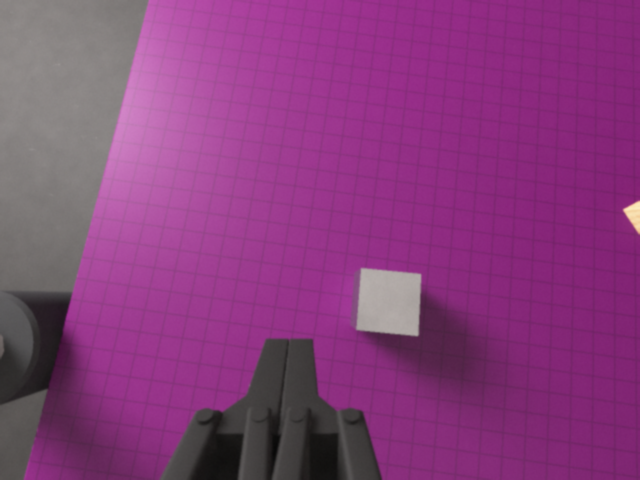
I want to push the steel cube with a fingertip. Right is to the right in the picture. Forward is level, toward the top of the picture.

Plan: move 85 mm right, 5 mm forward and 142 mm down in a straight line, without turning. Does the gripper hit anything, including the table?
Yes.
